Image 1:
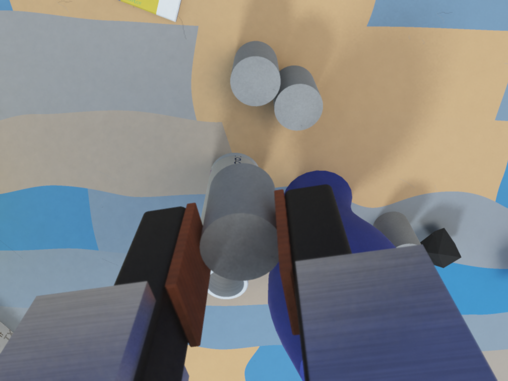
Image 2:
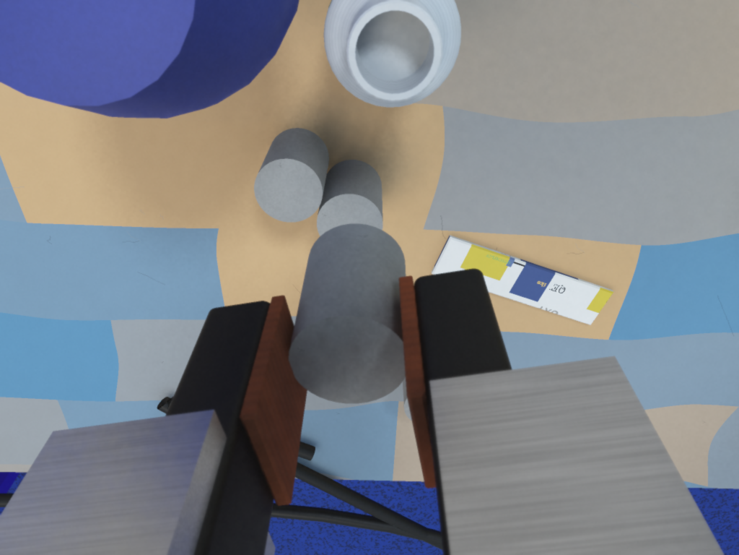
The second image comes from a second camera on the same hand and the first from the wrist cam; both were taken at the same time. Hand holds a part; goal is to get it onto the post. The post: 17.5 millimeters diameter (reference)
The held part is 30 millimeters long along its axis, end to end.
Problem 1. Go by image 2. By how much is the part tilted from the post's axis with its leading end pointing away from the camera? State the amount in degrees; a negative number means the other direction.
-4
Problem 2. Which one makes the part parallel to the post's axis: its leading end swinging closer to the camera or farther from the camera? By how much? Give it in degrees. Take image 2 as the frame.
Farther, 4°
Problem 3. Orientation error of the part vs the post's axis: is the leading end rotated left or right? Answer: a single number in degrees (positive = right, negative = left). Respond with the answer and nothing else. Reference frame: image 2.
1
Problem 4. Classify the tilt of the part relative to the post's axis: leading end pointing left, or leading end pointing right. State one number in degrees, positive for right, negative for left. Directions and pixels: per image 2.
1
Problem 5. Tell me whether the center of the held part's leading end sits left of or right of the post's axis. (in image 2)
Left
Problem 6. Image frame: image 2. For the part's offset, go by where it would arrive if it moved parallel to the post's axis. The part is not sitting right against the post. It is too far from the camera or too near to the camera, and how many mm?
Too far from the camera, by 42.7 mm.
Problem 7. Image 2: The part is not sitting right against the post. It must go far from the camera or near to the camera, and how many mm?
Near to the camera, by 42.7 mm.
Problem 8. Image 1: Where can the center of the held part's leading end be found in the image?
(242, 192)
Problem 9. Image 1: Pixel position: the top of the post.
(225, 283)
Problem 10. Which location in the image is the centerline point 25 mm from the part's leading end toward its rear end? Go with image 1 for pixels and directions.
(241, 237)
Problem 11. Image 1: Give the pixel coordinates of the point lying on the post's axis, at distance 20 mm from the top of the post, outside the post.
(221, 326)
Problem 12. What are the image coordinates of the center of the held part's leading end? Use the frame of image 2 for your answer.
(356, 264)
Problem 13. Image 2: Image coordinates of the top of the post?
(394, 53)
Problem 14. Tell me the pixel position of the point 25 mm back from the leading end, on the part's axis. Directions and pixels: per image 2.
(350, 343)
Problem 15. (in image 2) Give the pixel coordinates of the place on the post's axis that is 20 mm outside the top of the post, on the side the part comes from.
(398, 79)
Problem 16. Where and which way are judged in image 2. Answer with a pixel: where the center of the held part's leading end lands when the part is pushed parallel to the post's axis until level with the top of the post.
(357, 258)
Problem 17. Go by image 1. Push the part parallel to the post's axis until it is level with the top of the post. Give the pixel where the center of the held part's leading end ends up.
(242, 188)
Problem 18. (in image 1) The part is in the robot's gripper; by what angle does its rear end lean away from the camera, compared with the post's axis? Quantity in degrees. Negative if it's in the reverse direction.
-4
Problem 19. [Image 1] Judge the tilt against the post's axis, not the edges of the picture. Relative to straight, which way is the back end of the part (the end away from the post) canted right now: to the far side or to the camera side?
Camera side
